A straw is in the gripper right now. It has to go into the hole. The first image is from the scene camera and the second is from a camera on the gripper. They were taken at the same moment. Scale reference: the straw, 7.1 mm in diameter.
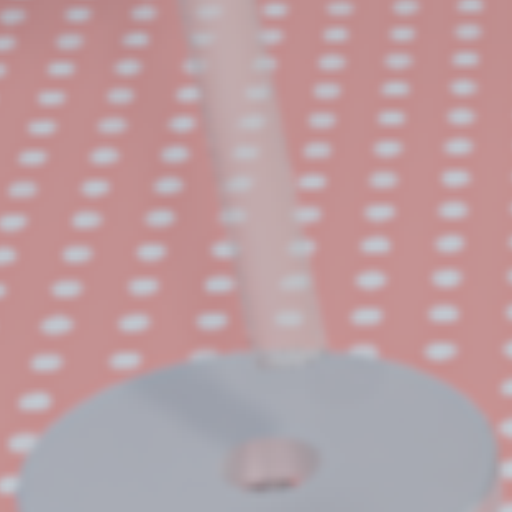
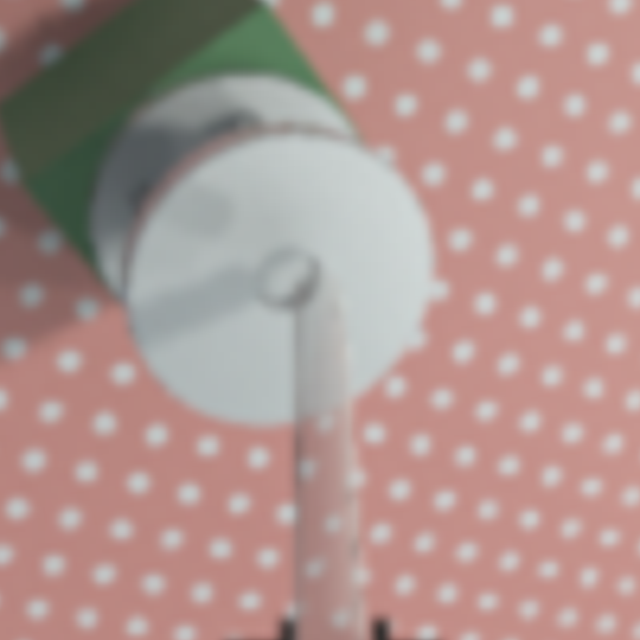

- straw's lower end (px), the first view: (291, 357)
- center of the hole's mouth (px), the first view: (269, 464)
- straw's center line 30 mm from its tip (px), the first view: (228, 52)
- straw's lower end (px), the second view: (318, 292)
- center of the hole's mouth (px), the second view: (287, 279)
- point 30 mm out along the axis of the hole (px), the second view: (349, 368)
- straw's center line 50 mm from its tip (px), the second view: (324, 487)
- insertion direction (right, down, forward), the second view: [-0.28, -0.51, 0.81]
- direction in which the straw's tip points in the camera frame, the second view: [-0.02, -0.56, 0.83]
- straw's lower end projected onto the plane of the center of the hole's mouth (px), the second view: (295, 260)
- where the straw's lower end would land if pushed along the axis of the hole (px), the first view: (301, 463)

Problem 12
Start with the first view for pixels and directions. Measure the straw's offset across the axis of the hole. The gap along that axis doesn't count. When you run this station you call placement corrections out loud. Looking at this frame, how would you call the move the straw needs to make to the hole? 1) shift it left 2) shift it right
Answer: 1

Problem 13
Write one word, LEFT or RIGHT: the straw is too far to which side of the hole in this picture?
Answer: RIGHT

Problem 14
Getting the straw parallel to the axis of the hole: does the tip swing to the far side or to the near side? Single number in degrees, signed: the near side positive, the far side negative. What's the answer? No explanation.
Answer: -15

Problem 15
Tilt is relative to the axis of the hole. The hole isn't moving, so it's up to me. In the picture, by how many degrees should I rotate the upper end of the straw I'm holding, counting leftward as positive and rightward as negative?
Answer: -6°

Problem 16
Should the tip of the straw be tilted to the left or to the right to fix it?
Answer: The tip should be tilted to the left.

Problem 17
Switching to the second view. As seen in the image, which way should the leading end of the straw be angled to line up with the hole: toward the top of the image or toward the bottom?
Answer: bottom

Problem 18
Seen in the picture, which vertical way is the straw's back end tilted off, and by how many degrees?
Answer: Down, 2°
